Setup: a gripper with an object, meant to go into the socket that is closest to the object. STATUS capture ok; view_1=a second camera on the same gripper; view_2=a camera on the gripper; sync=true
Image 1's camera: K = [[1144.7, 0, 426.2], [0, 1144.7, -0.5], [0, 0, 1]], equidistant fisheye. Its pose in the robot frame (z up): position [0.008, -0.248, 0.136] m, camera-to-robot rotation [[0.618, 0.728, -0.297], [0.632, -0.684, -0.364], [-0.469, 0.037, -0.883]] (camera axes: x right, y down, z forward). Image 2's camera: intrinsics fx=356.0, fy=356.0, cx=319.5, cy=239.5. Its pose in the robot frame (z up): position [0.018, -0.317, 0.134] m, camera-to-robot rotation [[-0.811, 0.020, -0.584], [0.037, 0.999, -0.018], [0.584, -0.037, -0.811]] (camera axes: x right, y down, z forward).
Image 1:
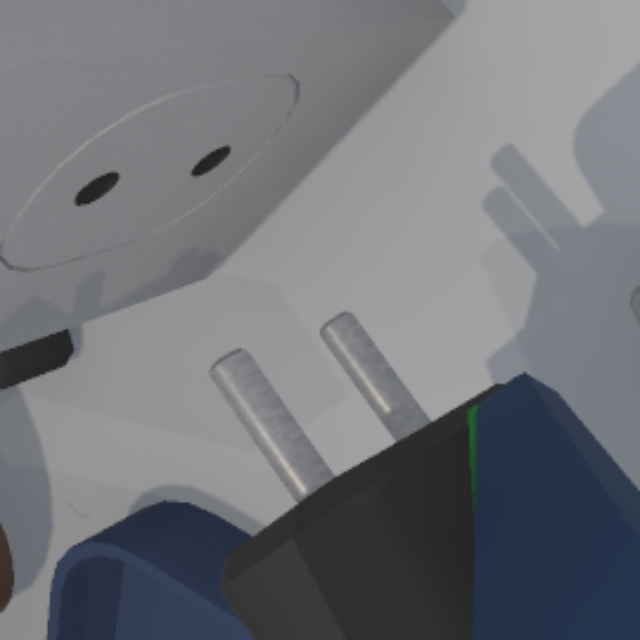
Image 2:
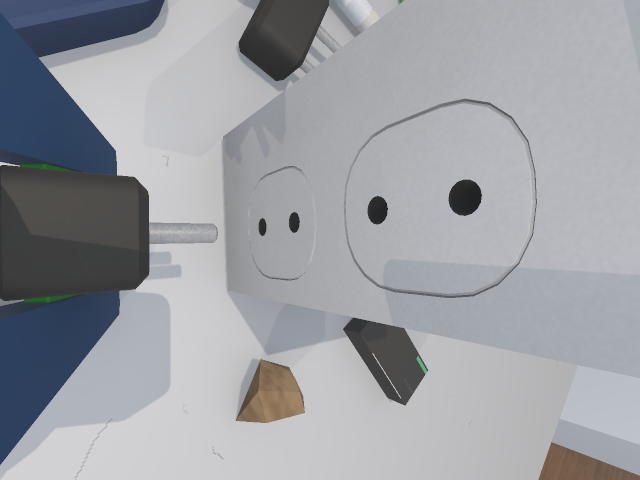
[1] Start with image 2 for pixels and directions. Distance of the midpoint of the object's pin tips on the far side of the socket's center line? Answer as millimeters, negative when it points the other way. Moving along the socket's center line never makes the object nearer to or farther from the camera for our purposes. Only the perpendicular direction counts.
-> -2.1
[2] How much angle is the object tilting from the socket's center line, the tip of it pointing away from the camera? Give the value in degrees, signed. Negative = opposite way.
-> 3
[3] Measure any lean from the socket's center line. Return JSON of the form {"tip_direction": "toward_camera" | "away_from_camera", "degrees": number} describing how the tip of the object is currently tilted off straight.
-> {"tip_direction": "away_from_camera", "degrees": 3}
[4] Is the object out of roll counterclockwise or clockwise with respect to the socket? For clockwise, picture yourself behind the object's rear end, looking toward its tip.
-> clockwise
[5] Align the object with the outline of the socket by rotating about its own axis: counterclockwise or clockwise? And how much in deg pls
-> 3° counterclockwise
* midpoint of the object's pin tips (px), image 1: (283, 338)
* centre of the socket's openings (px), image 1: (157, 174)
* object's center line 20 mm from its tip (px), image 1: (397, 499)
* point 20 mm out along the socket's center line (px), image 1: (263, 321)
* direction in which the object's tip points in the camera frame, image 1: [-0.59, -0.73, 0.35]
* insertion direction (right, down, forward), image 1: [-0.62, -0.73, 0.30]
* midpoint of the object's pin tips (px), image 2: (199, 233)
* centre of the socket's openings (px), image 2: (277, 224)
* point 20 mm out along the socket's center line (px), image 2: (209, 224)
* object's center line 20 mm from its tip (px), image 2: (107, 233)
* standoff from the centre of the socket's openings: 23.1 mm
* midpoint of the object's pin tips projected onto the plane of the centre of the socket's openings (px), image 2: (280, 232)
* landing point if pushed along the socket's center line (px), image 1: (156, 164)
